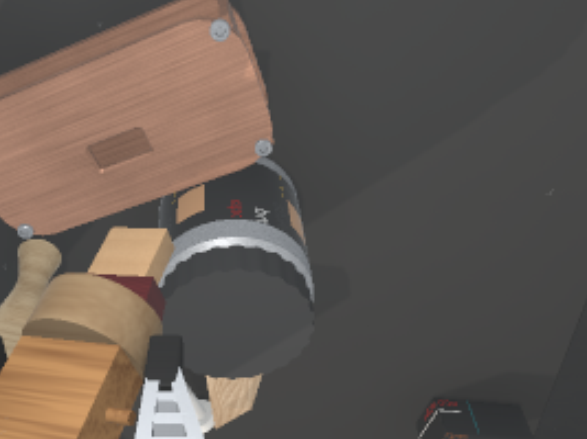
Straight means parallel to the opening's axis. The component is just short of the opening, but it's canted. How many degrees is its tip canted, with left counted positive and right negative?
-16°
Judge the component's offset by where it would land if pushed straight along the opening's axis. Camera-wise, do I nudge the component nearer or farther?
farther
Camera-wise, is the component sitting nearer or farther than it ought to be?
nearer
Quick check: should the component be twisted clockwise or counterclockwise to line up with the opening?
counterclockwise
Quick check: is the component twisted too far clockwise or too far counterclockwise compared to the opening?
clockwise
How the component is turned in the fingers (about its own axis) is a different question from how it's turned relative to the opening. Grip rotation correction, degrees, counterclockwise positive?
-16°
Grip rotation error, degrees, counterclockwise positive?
+16°
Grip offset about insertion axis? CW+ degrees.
-16°
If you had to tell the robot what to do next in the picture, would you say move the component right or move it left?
I'd say move it left.
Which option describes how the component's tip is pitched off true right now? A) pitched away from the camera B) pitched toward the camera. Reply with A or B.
B
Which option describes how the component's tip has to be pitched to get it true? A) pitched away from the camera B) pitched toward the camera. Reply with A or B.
A
